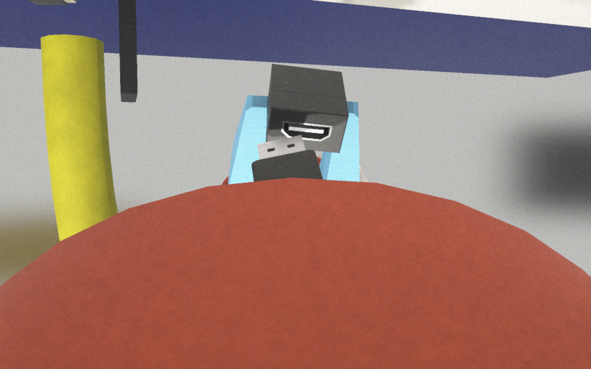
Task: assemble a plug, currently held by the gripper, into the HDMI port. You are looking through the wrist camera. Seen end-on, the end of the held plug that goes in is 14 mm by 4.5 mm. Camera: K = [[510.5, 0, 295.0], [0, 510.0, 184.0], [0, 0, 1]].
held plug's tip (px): [280, 144]
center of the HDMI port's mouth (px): [306, 131]
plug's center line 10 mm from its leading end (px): [284, 165]
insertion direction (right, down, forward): [-0.01, -0.66, 0.75]
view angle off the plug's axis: 40°
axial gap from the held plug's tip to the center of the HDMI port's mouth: 5.1 mm
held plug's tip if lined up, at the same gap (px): [306, 141]
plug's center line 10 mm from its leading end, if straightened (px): [279, 164]
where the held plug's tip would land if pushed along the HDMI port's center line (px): [280, 134]
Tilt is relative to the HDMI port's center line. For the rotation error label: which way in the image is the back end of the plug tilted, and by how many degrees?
Right, 8°
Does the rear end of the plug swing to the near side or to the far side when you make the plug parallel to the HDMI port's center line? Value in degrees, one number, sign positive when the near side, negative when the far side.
3
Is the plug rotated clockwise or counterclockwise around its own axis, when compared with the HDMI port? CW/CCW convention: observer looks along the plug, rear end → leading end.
counterclockwise
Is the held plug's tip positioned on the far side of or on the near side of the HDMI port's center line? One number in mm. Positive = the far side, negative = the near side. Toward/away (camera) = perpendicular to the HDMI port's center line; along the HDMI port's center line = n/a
1.1
